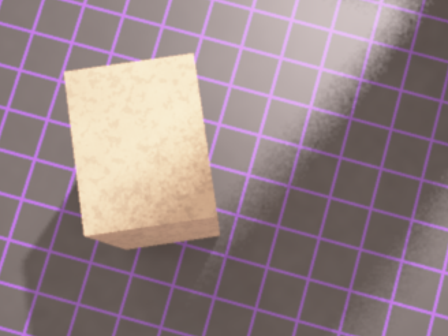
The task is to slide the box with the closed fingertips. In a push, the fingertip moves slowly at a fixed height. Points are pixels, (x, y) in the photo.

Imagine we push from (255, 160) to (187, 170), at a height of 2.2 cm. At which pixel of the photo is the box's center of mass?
(154, 166)

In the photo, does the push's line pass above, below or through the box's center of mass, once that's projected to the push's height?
Through it

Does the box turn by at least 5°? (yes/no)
no
